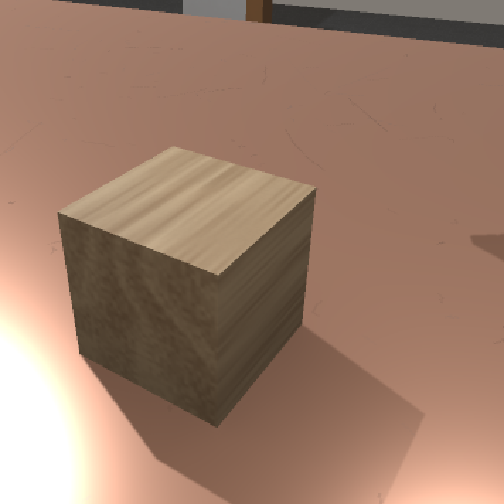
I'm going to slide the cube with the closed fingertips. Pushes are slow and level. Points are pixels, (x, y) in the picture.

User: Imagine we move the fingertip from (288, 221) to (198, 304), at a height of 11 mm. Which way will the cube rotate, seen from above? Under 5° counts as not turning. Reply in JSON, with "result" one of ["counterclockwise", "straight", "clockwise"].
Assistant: {"result": "straight"}
